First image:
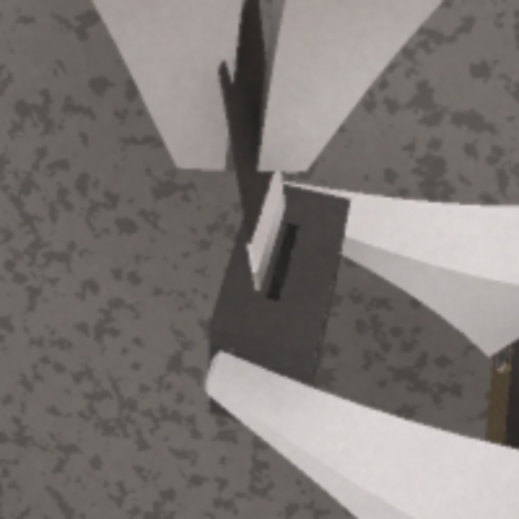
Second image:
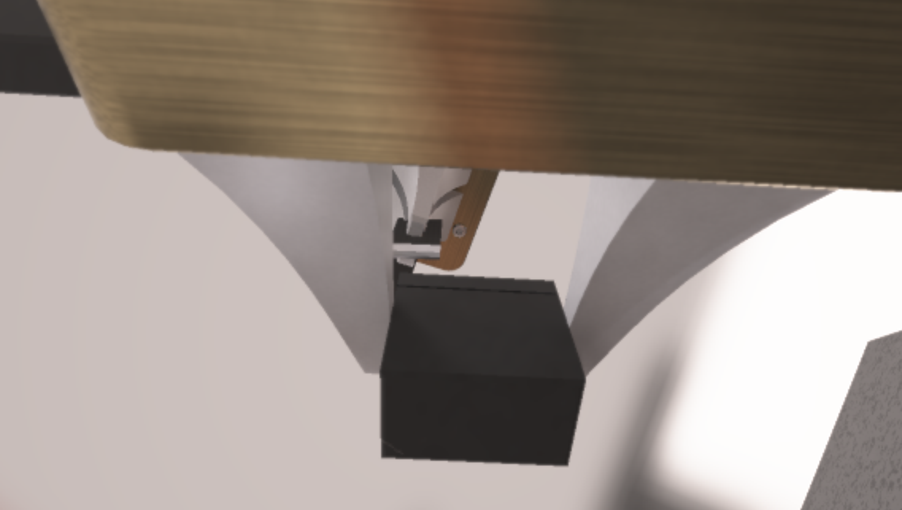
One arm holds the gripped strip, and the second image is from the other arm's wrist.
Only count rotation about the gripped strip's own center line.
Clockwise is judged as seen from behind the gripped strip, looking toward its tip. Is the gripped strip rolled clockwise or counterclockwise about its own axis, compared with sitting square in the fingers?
Clockwise
